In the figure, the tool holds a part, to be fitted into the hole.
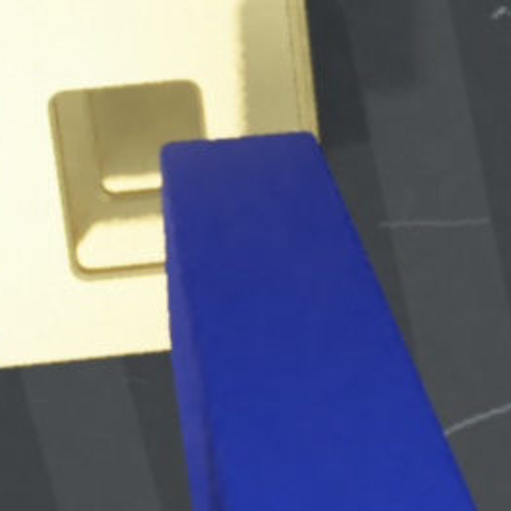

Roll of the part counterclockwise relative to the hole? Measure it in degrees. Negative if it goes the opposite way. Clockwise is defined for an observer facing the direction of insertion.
-4
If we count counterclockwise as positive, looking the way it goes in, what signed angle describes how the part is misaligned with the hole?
-4°
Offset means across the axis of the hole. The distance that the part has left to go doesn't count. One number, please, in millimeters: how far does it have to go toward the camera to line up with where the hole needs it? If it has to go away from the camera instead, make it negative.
-5.3 mm
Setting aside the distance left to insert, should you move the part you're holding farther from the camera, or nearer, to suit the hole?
Farther
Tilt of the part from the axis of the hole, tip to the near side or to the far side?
Far side
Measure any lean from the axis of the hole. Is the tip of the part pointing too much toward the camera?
No
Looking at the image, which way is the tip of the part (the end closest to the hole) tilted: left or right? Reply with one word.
left
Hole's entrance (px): (135, 181)
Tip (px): (242, 237)
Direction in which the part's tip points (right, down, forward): [-0.22, -0.21, 0.95]
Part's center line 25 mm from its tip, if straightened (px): (229, 341)
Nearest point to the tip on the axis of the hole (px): (113, 260)
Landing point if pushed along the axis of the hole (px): (251, 161)
